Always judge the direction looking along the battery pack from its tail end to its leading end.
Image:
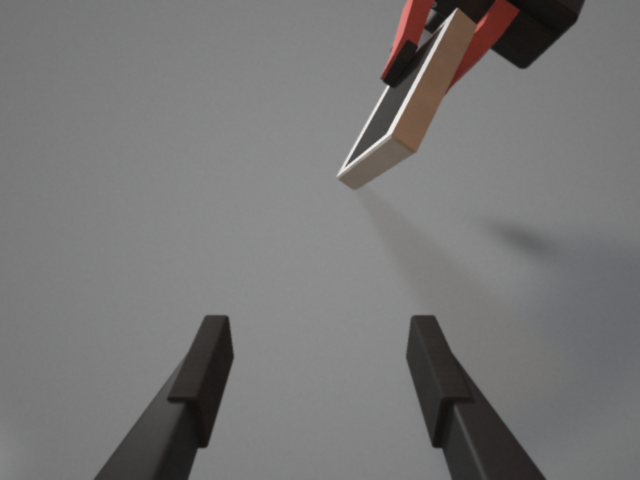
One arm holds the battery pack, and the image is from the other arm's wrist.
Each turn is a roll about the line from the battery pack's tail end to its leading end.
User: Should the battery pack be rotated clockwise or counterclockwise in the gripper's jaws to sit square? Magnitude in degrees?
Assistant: 9° clockwise
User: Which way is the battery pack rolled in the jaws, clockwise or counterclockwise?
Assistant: Counterclockwise
